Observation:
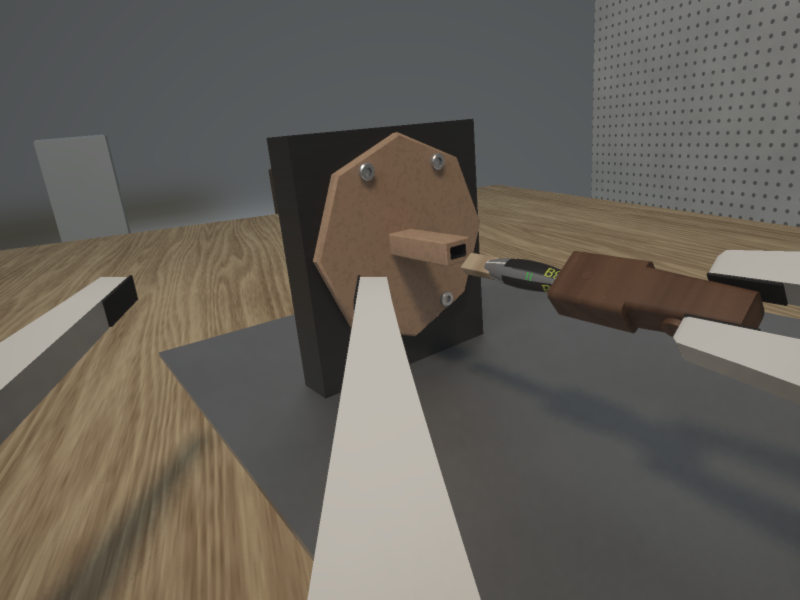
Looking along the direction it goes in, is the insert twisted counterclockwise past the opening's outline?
Yes.
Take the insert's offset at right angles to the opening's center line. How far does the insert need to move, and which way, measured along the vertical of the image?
3.2 mm toward the top
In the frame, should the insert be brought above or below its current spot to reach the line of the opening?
Above
